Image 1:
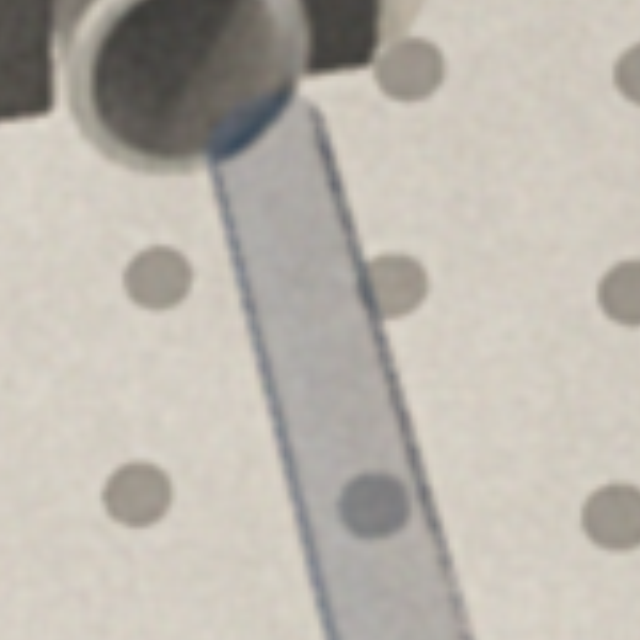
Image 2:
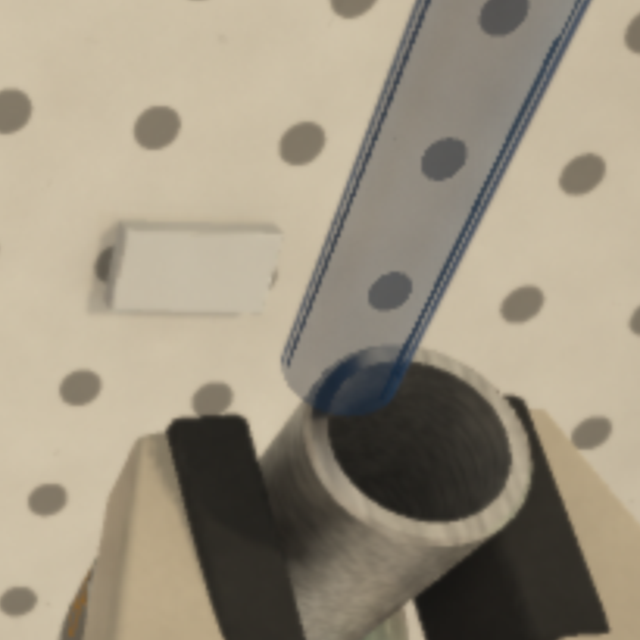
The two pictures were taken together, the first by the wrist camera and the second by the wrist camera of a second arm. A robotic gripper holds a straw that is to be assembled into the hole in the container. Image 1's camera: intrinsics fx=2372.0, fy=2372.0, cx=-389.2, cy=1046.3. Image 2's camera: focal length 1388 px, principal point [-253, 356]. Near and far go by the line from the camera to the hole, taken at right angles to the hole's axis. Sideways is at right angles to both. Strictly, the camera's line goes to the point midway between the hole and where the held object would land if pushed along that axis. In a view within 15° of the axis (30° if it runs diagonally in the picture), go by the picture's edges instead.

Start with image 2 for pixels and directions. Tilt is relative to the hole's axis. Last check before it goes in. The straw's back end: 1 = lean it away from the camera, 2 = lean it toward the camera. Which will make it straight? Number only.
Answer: 2

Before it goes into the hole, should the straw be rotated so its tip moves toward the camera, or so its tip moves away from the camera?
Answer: It should be rotated so its tip moves away from the camera.

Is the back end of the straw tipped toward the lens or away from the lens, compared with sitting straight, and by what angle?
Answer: Away from the lens, 5°

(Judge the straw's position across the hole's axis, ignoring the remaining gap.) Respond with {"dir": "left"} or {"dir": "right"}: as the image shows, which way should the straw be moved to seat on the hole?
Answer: {"dir": "right"}

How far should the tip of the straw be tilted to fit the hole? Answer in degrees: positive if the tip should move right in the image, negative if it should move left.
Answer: -9°
